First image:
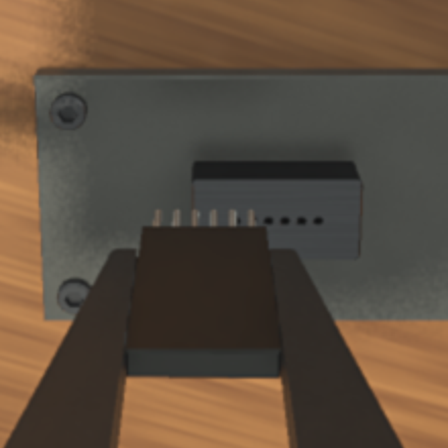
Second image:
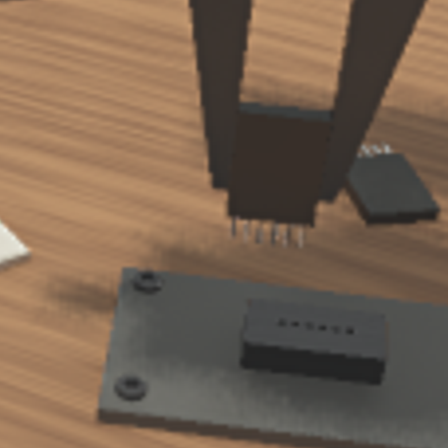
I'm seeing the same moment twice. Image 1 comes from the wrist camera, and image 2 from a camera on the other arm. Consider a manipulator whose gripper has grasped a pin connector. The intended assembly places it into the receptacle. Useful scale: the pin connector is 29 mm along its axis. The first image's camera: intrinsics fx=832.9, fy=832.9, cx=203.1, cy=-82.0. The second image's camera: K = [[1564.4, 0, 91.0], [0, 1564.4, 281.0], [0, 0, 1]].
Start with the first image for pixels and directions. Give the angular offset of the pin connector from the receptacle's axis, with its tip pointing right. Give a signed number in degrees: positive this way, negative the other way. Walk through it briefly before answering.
Tip at (204, 212)
20 mm back along its center line: (203, 310)
If it were straight, that would be at (204, 307)
The difference has a component of 1.5 px left
At about 8.73 px/mm, that's 1.5 / 8.73 = 0.2 mm
Its back end leans asin(0.2 / 20) = 1° that way, so its tip points right
Answer: 1

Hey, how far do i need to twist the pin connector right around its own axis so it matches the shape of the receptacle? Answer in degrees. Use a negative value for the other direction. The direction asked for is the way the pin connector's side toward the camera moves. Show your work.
Across its tip, its midline runs from (156, 212) to (253, 213)
Matched to the receptacle, that would run from (156, 212) to (253, 213)
So it's rolled about 0°
Answer: 0

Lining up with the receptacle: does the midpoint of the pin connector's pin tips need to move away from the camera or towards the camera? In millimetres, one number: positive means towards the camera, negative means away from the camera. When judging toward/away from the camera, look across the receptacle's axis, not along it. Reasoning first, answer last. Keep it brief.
The first image: tip at (204, 212), receptacle at (276, 221)
The second image: tip at (265, 242), receptacle at (316, 326)
Let g be the gap along the axis, d the offset away from the first image's camera, and s the offset to the right in the first image
s ≈ -10.3 mm
In the first image it looks -2.5 mm out along the axis: 0.52 g + 0.85 d + 0.06 s = -2.5
In the second image it looks 13.6 mm out along the axis: 0.8 g - 0.59 d + 0.12 s = 13.6
Solving: g = 11.7 mm, d = -9.3 mm
Answer: -9.3

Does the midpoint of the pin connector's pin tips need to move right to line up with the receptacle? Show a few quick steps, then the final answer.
Tip at (204, 212), receptacle at (276, 221)
Gap along the axis ≈ 11.6 mm
Pushed straight in, it lands at (204, 171)
Its miss has a component of 67.8 px left
Scale that way ≈ 6.55 px/mm
Offset = 67.8 / 6.55 = 10.4 mm
Answer: Yes

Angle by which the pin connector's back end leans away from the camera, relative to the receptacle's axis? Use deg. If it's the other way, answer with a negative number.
1
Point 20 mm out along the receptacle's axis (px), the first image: (290, 306)
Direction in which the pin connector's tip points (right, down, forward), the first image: [0.01, -0.21, 0.98]
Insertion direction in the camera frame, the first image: [0.00, -0.19, 0.98]
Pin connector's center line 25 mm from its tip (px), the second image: (282, 128)
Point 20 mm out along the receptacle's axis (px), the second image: (332, 238)
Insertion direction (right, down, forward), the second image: [-0.06, 0.80, 0.60]
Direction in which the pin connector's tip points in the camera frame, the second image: [-0.05, 0.79, 0.61]
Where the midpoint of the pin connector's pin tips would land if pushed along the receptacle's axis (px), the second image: (258, 292)

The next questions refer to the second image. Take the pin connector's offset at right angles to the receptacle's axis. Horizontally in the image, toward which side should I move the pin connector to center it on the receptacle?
The right.

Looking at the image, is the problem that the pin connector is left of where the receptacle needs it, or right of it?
It's left of it.
